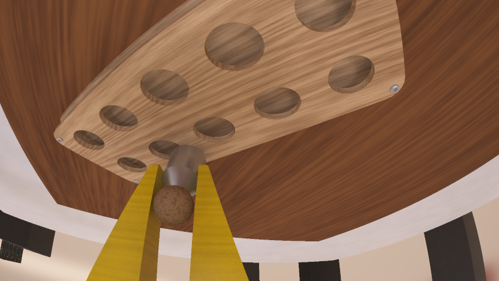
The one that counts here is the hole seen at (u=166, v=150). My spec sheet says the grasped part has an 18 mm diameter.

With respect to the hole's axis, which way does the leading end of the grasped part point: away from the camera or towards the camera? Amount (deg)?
Away, 25 deg
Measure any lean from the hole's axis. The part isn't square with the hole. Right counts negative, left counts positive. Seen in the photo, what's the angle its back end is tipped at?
9°
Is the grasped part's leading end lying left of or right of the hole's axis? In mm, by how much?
Right, 11.9 mm
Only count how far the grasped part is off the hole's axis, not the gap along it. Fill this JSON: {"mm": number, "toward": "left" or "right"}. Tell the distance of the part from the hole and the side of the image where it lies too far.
{"mm": 11.9, "toward": "right"}
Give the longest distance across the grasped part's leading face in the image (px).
34 px
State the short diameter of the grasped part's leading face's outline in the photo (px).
27 px
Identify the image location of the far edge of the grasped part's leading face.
[185, 172]
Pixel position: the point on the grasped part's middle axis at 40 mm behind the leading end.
[169, 218]
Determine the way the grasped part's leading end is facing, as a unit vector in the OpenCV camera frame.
[0.03, -0.49, 0.87]
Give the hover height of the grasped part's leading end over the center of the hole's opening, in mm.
4.0 mm
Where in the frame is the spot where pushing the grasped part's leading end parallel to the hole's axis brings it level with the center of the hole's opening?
[189, 153]
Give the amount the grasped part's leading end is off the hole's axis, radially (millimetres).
11.9 mm
